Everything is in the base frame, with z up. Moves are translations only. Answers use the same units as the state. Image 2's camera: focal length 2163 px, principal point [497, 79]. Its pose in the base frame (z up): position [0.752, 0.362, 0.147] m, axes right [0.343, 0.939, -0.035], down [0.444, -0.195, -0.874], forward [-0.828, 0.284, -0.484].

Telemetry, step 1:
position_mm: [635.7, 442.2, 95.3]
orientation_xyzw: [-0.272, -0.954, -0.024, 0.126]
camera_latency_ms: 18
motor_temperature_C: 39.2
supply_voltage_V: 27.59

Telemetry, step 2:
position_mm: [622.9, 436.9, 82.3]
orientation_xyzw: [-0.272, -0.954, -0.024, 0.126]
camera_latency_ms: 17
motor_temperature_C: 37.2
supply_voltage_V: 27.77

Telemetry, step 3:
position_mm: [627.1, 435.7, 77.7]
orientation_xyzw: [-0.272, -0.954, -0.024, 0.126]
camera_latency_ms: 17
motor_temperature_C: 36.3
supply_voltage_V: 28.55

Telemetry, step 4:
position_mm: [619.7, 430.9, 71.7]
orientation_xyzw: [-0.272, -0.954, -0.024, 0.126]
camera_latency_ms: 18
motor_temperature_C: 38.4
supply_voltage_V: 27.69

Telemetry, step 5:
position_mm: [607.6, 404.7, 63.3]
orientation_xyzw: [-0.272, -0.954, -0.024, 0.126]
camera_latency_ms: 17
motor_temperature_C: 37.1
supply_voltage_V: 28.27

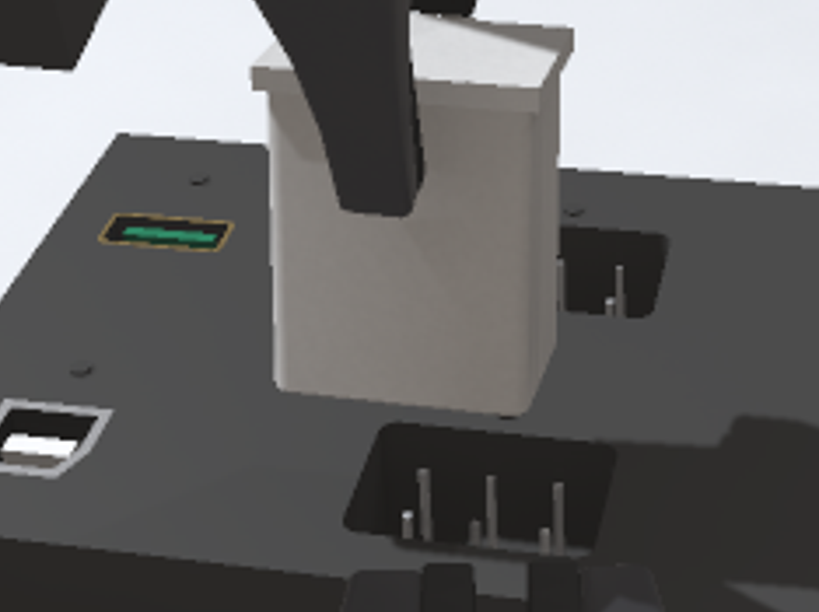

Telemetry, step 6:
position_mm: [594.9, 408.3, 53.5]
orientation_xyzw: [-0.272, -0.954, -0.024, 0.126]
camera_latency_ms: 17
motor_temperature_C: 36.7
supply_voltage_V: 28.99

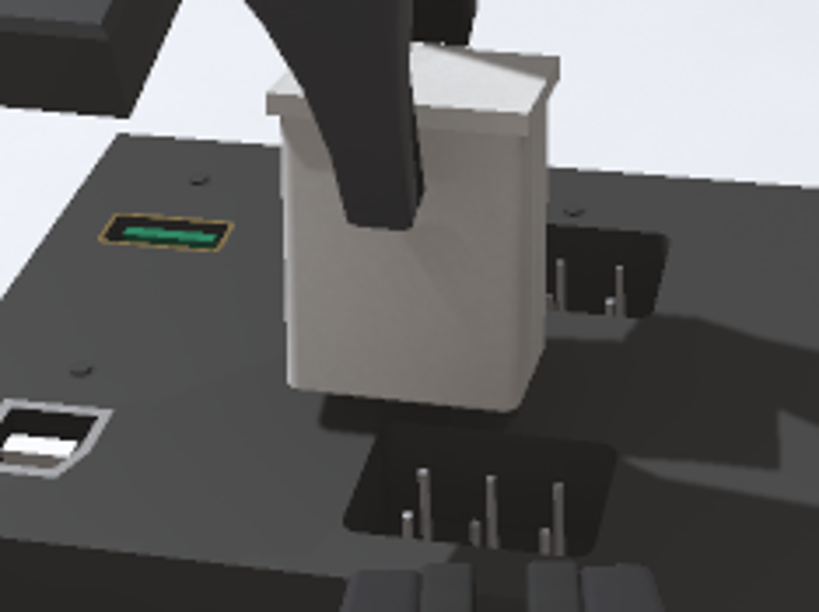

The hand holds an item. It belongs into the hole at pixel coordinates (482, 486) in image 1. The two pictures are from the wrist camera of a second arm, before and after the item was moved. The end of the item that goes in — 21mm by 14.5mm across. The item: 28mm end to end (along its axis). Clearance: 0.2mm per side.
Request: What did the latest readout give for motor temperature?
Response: 36.7 C
